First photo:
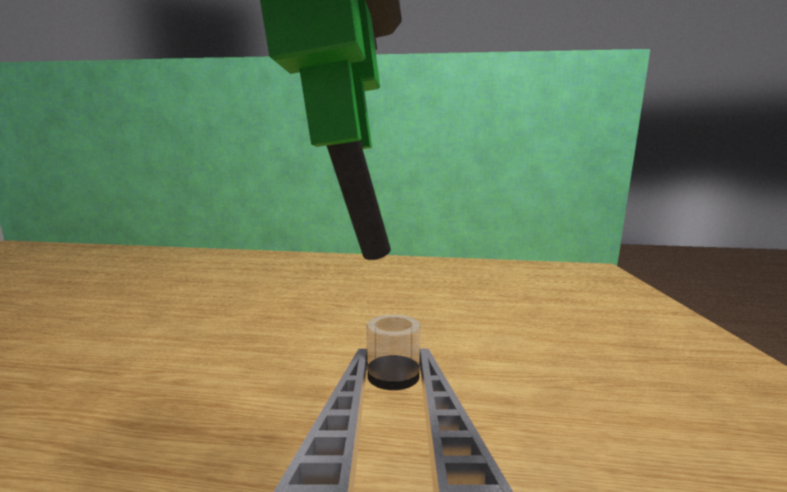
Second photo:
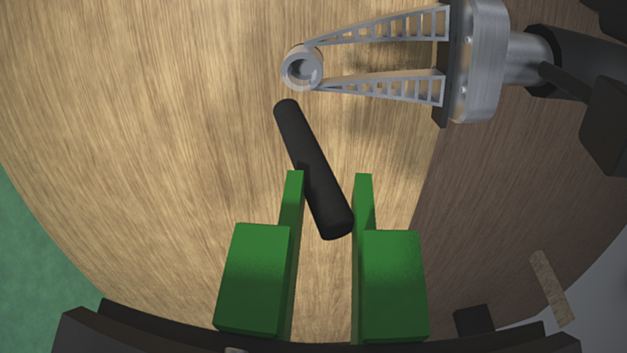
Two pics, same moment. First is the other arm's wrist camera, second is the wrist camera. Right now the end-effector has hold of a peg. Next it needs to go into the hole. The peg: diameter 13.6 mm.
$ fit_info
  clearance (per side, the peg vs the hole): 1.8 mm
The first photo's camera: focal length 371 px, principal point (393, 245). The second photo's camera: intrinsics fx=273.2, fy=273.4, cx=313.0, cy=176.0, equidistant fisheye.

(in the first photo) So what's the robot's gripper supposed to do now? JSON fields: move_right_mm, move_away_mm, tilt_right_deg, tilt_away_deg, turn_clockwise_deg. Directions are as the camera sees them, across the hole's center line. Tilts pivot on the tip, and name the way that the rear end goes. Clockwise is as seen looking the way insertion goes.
{"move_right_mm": 7.6, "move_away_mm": -6.7, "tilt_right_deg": 14, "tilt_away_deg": 20, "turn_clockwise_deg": 0}
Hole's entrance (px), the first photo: (393, 324)
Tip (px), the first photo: (376, 252)
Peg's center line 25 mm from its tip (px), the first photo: (362, 204)
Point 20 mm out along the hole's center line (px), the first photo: (393, 282)
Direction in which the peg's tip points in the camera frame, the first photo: [0.23, 0.84, 0.49]
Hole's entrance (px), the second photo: (301, 72)
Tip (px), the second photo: (286, 109)
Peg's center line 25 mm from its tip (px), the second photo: (300, 143)
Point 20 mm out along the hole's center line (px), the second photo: (299, 84)
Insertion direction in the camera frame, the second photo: [0.04, -0.64, 0.76]
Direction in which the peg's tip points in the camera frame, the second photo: [-0.32, -0.74, 0.58]
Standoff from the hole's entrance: 32.7 mm
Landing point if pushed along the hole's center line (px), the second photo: (292, 85)
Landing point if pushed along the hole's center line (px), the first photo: (377, 318)
